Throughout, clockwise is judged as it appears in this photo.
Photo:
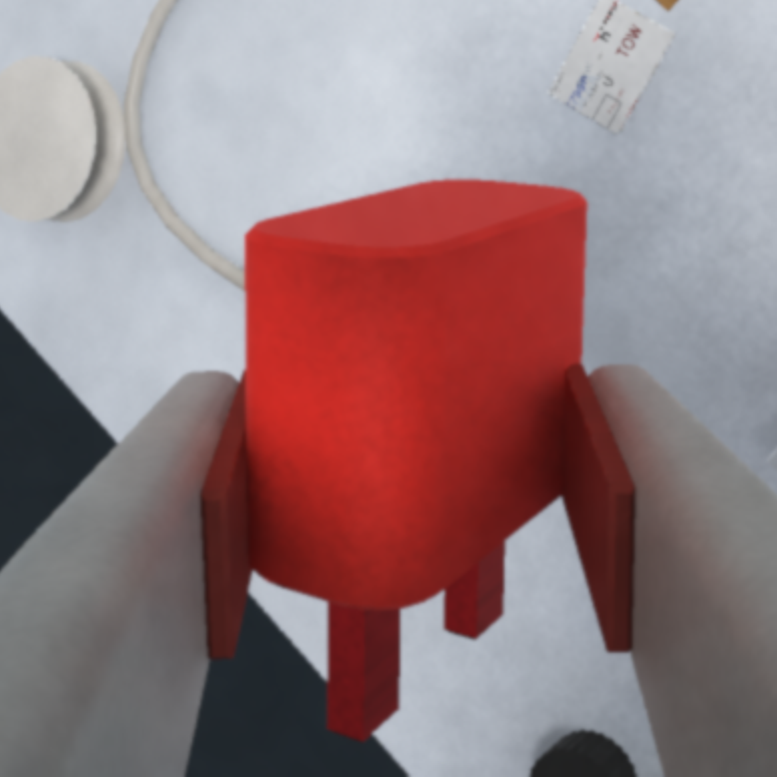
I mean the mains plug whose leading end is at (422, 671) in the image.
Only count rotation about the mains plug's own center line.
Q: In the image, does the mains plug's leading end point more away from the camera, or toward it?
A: away
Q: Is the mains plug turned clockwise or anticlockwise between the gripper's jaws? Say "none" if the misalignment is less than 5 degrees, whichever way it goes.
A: clockwise
